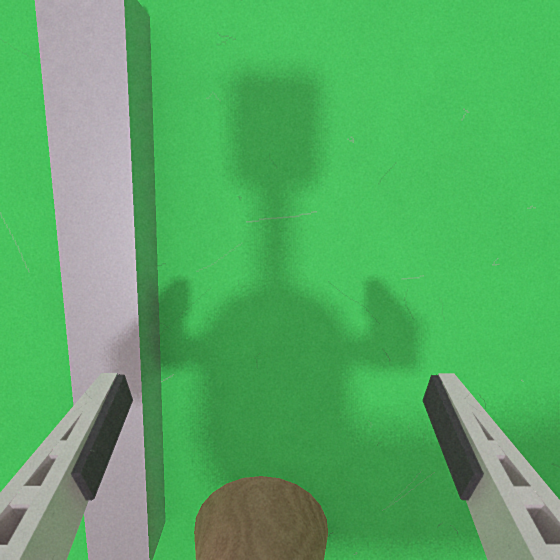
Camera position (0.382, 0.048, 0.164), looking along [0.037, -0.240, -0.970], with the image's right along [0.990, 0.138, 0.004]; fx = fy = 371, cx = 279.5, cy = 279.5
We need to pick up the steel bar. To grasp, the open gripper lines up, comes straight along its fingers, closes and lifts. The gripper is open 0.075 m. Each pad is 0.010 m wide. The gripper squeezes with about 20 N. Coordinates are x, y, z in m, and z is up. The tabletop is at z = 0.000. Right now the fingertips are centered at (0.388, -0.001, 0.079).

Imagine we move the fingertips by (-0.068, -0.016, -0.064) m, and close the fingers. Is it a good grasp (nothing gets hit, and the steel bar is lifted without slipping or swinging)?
Yes

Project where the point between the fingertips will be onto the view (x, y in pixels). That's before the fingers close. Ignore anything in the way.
(114, 321)

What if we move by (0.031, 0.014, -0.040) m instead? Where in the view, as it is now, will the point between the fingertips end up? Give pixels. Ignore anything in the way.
(370, 302)

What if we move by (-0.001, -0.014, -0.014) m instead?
(267, 402)
